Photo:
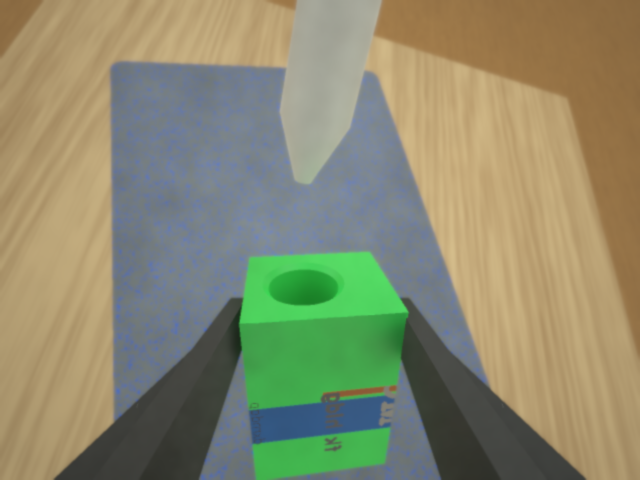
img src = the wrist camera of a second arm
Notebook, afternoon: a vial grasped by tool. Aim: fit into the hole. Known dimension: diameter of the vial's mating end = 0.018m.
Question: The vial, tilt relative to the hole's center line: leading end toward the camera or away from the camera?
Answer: Away
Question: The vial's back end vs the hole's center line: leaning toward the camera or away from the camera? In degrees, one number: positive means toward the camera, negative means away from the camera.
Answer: 3
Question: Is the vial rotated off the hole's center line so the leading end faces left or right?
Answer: Left
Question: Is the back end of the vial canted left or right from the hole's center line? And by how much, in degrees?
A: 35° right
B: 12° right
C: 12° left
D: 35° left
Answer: B
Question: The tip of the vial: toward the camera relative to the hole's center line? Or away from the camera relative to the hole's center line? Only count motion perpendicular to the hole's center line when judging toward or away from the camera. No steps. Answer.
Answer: Away
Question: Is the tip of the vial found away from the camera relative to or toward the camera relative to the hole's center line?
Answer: Away
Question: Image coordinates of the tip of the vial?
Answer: [302, 181]
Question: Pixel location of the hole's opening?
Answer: [303, 281]
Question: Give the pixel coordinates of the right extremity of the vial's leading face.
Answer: [310, 182]
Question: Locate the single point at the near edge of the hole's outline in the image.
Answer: [303, 301]
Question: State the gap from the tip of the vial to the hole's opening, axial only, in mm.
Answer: 27.6 mm
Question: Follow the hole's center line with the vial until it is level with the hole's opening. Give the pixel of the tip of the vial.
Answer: [303, 269]
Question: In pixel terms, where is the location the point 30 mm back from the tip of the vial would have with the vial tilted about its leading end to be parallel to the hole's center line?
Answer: [301, 54]
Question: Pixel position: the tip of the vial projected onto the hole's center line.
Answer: [303, 187]
